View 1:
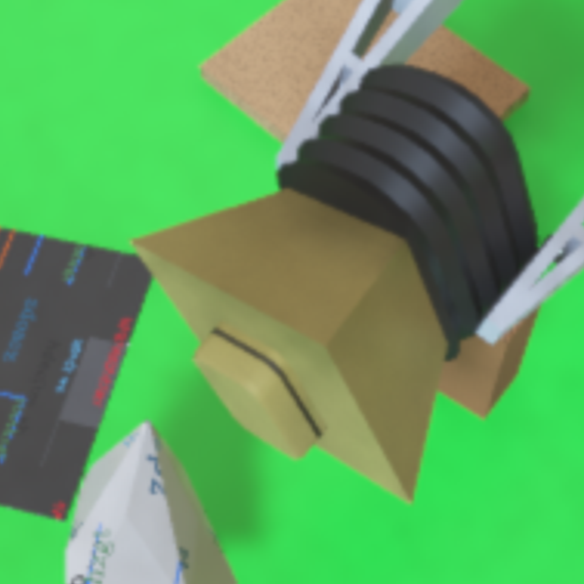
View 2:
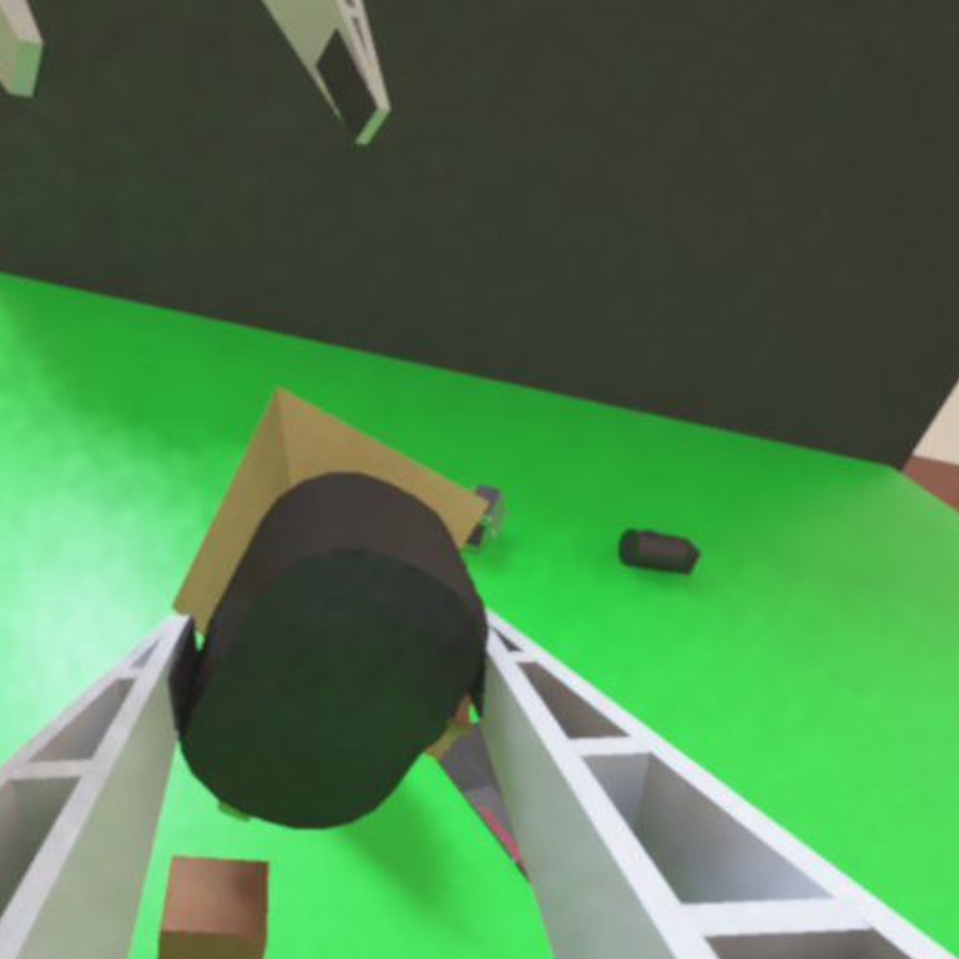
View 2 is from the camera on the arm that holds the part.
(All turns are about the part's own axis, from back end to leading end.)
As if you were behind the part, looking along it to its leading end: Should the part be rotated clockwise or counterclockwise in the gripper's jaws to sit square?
Counterclockwise
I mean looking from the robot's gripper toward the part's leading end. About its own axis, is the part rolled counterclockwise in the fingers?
No
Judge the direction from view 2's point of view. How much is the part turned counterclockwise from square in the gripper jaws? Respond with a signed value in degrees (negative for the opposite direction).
-30
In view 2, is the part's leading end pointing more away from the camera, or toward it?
Away
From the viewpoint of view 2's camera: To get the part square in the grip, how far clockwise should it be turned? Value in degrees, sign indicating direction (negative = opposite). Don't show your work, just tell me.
-30
